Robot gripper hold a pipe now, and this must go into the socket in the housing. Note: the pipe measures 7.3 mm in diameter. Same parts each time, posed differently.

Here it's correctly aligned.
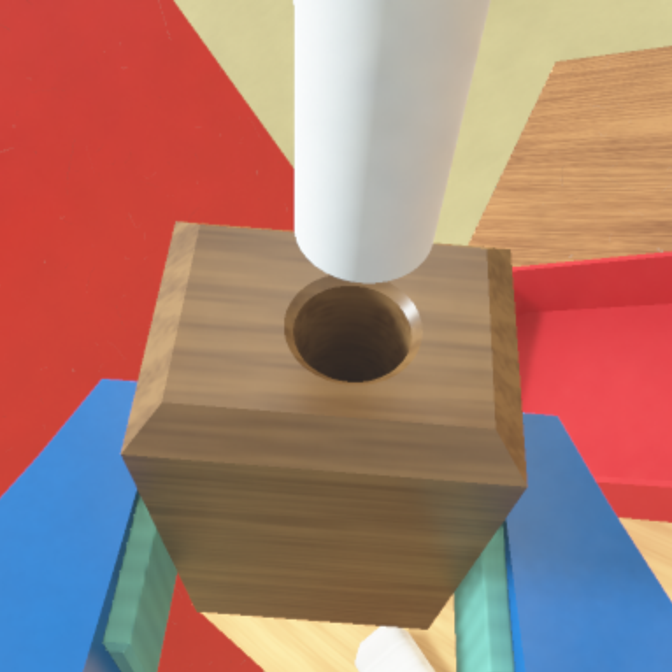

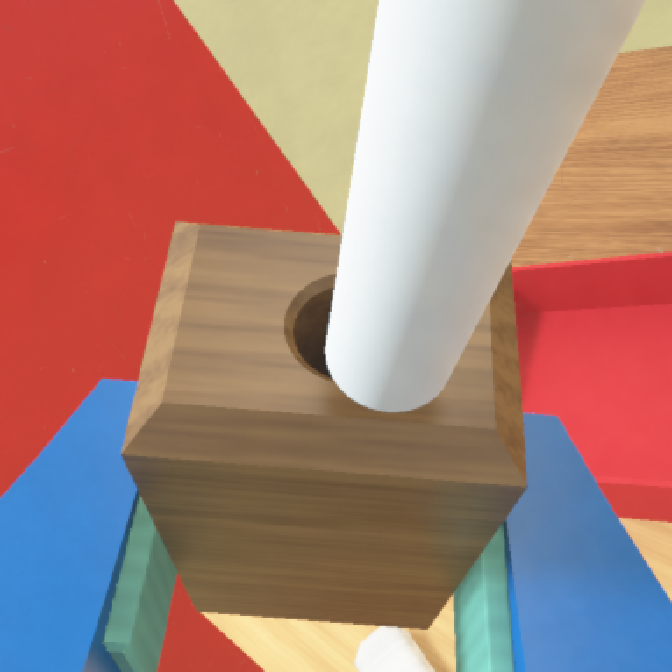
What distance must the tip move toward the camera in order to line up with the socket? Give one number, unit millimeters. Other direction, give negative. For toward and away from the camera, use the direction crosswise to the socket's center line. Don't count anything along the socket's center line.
-3

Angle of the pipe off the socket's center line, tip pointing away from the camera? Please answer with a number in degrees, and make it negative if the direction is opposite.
+5
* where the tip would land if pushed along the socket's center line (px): [384, 378]
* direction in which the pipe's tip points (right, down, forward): [-0.09, 0.39, 0.92]
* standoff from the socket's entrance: 3 mm

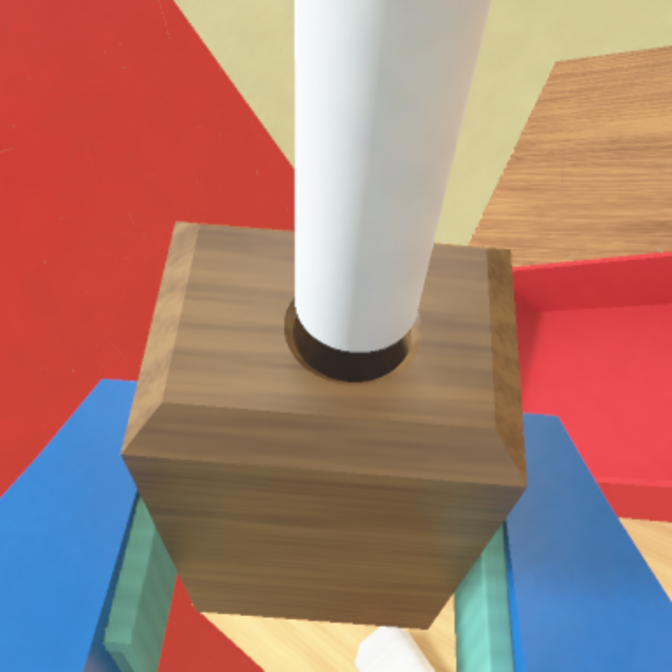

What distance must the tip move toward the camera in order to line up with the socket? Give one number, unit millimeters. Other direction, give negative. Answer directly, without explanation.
0

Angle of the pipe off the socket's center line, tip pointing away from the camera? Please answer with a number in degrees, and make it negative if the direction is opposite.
0
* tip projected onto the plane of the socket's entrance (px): [353, 326]
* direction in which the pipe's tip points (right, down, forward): [-0.05, 0.48, 0.87]
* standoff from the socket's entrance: 2 mm

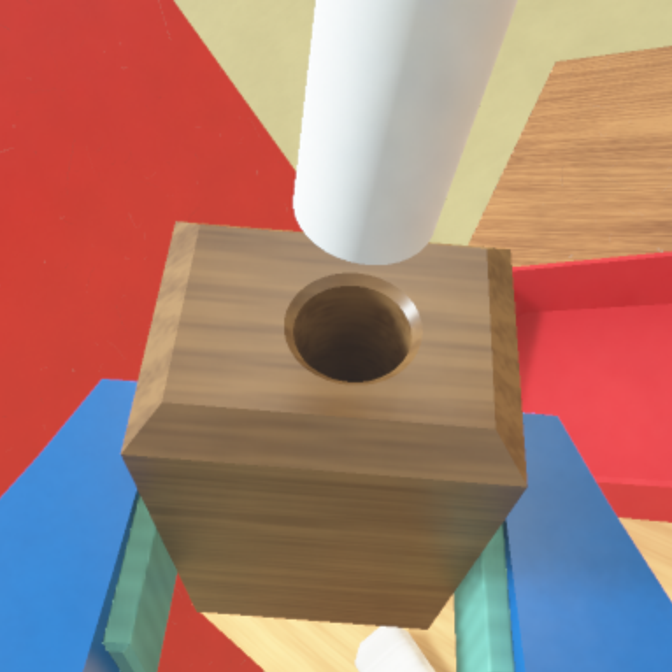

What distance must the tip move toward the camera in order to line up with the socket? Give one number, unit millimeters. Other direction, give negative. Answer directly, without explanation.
0

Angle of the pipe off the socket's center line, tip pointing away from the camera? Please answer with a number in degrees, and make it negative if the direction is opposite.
0
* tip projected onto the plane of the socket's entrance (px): [352, 326]
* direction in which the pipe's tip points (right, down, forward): [-0.13, 0.47, 0.87]
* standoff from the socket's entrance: 10 mm

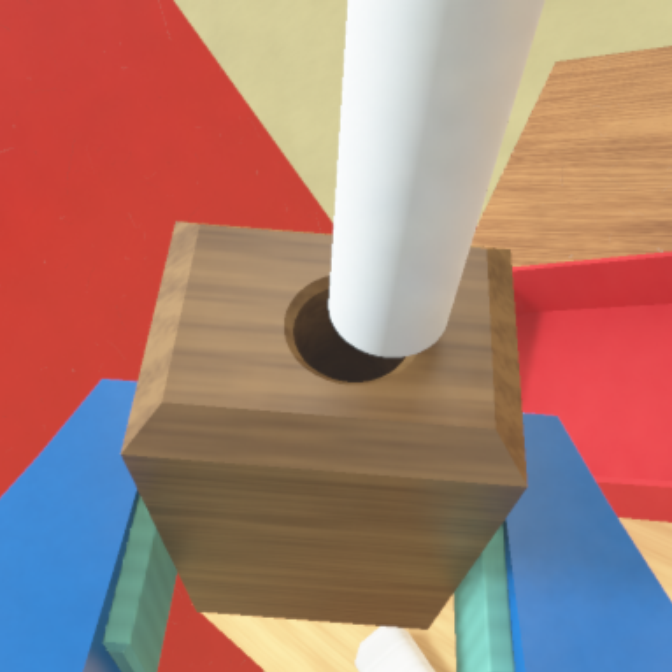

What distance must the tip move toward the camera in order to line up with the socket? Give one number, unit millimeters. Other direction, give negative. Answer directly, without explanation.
0

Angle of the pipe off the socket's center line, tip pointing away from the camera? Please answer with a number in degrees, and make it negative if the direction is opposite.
0
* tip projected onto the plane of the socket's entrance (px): [385, 324]
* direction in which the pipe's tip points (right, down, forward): [-0.05, 0.48, 0.87]
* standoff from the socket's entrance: 2 mm
